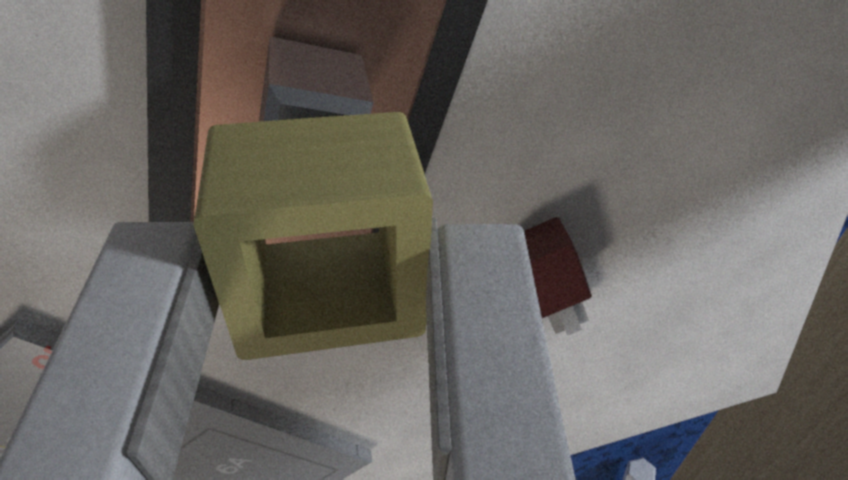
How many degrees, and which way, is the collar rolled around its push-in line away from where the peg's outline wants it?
15° counterclockwise.
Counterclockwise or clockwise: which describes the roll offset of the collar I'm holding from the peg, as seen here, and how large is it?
Counterclockwise, 15°.
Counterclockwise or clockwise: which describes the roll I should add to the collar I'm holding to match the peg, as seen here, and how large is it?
Clockwise, 15°.
